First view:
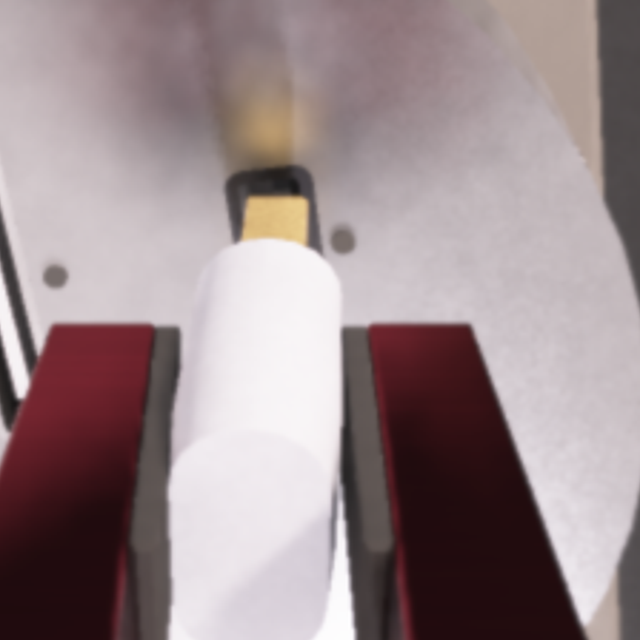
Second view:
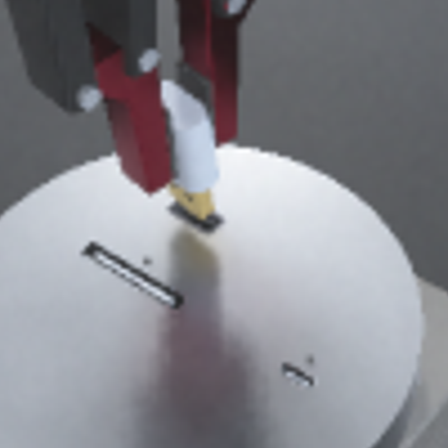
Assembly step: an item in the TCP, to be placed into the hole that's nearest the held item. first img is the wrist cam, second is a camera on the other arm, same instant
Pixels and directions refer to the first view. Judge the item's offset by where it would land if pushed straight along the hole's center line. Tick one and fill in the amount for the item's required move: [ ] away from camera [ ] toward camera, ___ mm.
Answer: Away from camera, 0.8 mm

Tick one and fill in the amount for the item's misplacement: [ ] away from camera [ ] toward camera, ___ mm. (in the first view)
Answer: Toward camera, 0.8 mm

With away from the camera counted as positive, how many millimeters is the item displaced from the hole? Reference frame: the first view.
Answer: -0.8 mm

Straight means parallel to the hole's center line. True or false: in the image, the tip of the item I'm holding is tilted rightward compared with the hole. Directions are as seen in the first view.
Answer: True

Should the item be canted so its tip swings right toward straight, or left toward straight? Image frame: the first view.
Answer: Left

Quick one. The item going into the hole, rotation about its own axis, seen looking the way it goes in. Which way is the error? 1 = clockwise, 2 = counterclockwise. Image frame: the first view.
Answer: 1
